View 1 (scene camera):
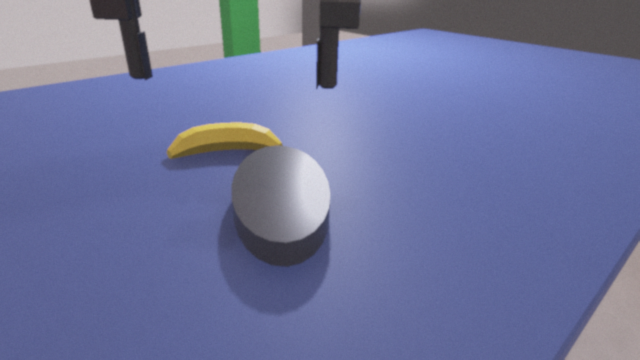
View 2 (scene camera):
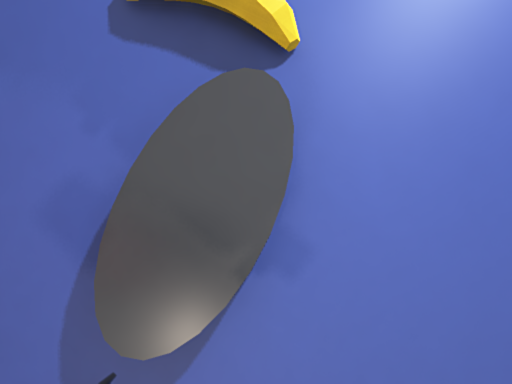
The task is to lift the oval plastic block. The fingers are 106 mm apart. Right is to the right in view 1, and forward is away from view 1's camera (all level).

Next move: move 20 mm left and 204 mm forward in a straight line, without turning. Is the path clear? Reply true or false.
true
